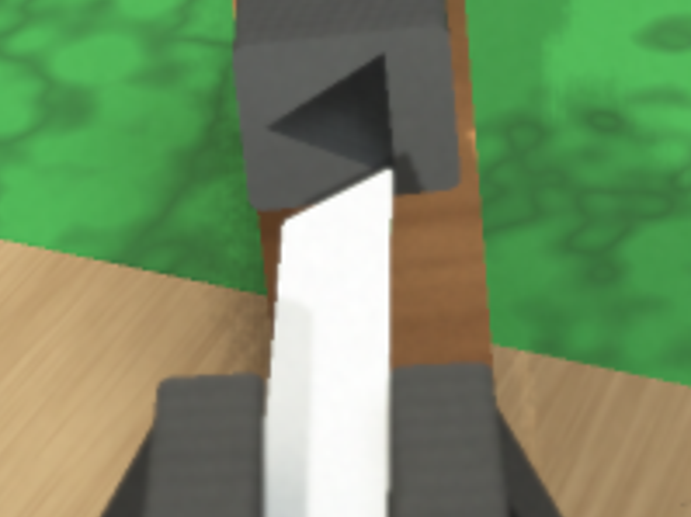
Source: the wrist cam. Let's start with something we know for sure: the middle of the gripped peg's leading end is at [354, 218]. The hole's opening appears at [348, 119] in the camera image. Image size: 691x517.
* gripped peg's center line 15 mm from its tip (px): [349, 364]
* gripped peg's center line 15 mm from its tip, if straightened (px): [358, 362]
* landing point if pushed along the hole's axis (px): [353, 166]

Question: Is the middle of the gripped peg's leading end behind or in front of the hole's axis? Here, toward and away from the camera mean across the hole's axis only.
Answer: behind

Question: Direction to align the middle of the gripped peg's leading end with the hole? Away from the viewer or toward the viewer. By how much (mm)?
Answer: 4 mm toward

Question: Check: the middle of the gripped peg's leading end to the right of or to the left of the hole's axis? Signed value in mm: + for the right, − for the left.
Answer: 0

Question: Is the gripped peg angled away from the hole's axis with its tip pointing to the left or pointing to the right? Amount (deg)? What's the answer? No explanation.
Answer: 2° right

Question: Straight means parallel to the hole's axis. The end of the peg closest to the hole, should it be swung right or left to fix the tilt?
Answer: It should be swung left.

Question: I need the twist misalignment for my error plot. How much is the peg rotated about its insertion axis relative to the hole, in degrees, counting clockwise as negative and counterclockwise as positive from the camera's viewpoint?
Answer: -5°

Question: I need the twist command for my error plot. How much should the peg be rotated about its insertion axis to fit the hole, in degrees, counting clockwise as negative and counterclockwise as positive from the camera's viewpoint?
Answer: 5°
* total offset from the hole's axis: 4 mm
